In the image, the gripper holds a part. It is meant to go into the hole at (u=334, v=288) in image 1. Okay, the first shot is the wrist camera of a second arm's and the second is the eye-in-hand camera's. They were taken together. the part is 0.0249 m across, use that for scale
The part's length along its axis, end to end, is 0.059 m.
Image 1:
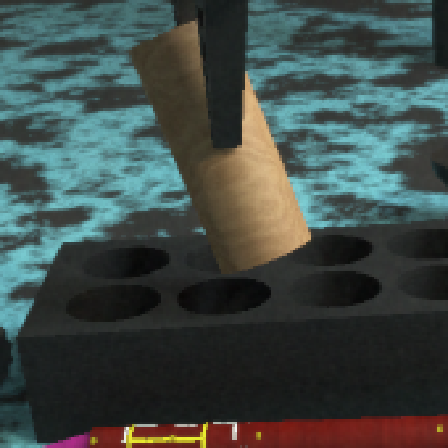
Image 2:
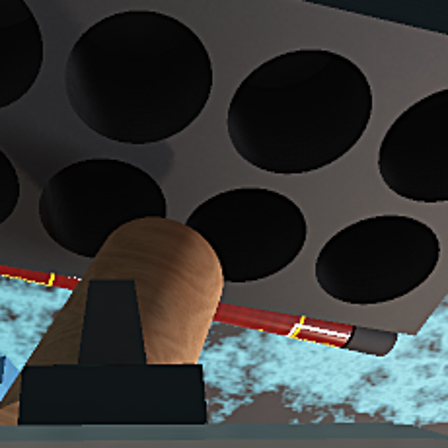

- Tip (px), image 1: (266, 255)
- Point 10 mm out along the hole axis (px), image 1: (332, 253)
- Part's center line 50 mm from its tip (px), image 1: (189, 66)
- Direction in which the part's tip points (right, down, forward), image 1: [0.36, 0.89, 0.27]
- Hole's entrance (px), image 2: (243, 237)
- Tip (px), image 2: (159, 276)
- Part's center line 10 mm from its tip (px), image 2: (146, 302)
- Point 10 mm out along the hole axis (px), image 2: (247, 272)
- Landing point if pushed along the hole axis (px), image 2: (158, 235)
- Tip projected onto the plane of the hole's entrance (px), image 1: (270, 297)

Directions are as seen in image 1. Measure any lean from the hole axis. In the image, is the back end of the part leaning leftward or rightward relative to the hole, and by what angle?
Leftward, 18°

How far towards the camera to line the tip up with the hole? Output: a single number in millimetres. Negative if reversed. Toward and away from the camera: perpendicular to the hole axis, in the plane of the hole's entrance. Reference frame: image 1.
-3

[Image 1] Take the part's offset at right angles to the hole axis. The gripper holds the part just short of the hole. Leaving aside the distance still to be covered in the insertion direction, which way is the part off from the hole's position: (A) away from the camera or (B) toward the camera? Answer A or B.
B

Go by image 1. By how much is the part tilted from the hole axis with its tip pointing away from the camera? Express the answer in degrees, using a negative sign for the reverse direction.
-12

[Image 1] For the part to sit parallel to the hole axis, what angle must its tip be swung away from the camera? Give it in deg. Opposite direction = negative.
+12
